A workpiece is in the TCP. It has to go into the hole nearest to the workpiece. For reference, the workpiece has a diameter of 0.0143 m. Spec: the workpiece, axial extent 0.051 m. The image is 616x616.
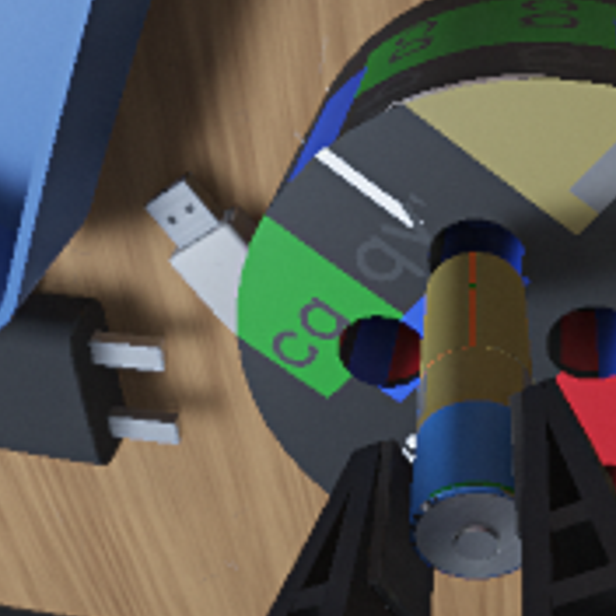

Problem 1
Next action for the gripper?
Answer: Tilt the workpiece's tail end 4 degrees left and 3 degrees away from the camera, pivoting on its tip. Move the workpiece 1 mm toward the camera. Then guide it straight in.
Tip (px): (475, 293)
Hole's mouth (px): (476, 261)
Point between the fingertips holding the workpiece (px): (472, 448)
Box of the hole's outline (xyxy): [427, 219, 525, 301]
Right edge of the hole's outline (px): (525, 267)
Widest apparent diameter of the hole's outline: 98 px
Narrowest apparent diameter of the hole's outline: 82 px
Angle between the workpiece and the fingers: 0 degrees
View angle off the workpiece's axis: 32 degrees
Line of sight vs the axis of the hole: 32 degrees
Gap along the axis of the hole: 8 mm
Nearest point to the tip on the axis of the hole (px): (472, 289)
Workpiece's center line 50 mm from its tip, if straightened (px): (443, 548)
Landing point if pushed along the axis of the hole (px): (479, 265)
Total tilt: 5 degrees
